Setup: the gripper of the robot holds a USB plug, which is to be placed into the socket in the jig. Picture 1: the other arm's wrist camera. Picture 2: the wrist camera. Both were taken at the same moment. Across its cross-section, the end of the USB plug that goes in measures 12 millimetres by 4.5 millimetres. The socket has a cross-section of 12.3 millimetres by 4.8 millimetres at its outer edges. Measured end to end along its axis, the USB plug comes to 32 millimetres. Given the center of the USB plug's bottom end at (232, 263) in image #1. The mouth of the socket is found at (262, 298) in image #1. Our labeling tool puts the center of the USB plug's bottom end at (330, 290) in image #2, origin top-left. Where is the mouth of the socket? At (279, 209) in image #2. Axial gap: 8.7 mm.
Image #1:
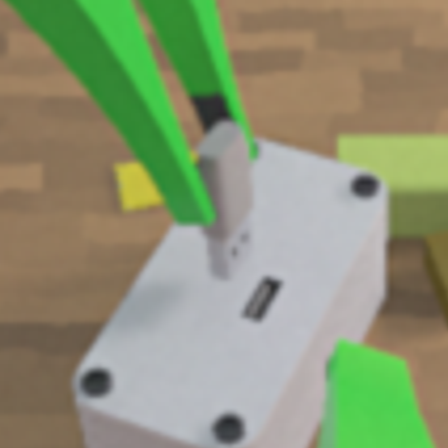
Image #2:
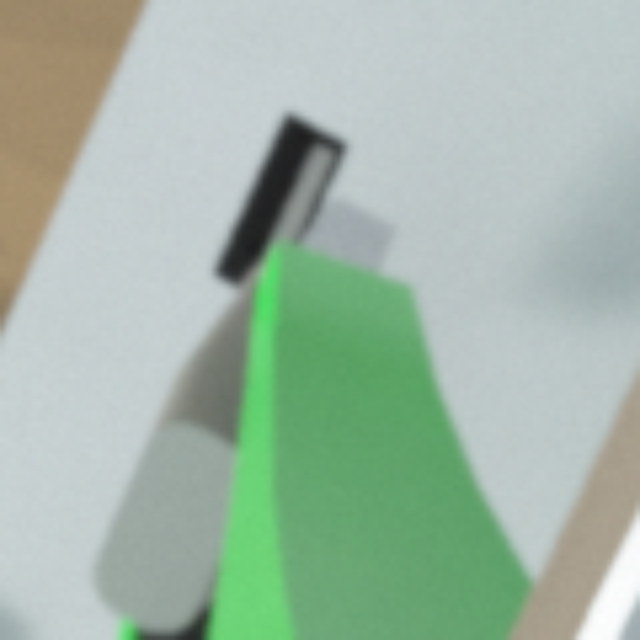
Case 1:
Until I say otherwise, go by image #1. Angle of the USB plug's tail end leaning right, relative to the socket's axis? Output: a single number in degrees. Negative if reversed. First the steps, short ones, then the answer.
Tip at (232, 263)
30 mm back along its center line: (220, 148)
If it were straight, that would be at (223, 165)
The difference has a component of 2.0 px left
At about 5.05 px/mm, that's 2.0 / 5.05 = 0.4 mm
Its tail end leans asin(0.4 / 30) = 1° that way, so its tip points right
Answer: -1

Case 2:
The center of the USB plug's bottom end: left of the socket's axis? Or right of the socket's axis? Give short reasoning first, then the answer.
Tip at (232, 263), socket at (262, 298)
Gap along the axis ≈ 8.7 mm
Pushed straight in, it lands at (234, 289)
Its miss has a component of 27.1 px left
Scale that way ≈ 4.67 px/mm
Offset = 27.1 / 4.67 = 5.8 mm
Answer: Left

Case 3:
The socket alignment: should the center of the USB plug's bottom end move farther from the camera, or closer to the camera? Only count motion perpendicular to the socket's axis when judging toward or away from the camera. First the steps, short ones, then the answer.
Image #1: tip at (232, 263), socket at (262, 298)
Image #2: tip at (330, 290), socket at (279, 209)
Let g be the gap along the axis, d the offset away from image #1's camera, and s the offset to the right in image #1
s ≈ -5.8 mm
In image #1 it looks 8.0 mm out along the axis: 0.63 g + 0.77 d + 0.01 s = 8.0
In image #2 it looks 5.8 mm across the axis (down is positive): 0.86 d - 0.51 s = 5.8
Solving: g = 8.8 mm, d = 3.3 mm
Answer: Closer

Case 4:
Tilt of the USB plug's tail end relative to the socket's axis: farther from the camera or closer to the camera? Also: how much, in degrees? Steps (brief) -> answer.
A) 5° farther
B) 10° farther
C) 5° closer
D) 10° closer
If it were straight, the USB plug would be seen about 41° from end-on
It's seen about 51° from end-on
Its tail end leans 51 - 41 = 10° farther from the camera, so its tip points closer to the camera
Answer: B
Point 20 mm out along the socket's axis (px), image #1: (258, 237)
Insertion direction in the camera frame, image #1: [0.01, 0.68, 0.73]
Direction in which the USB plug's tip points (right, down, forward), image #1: [0.04, 0.80, 0.60]
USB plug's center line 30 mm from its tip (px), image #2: (183, 509)
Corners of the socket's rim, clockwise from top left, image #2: (285, 109), (350, 143), (274, 309), (210, 274)
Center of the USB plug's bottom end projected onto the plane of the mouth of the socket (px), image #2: (369, 261)

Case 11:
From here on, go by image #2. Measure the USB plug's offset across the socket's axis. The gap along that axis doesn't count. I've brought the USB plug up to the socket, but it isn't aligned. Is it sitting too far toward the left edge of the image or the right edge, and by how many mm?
The right edge, 6.0 mm
